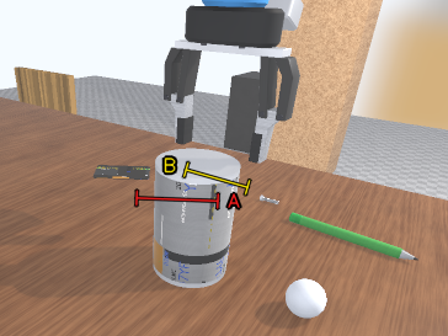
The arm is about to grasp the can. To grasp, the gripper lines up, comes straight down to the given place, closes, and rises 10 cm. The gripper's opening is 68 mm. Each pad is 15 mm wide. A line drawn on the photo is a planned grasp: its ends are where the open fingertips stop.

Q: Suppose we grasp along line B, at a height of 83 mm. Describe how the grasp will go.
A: It slips out as the fingers close.
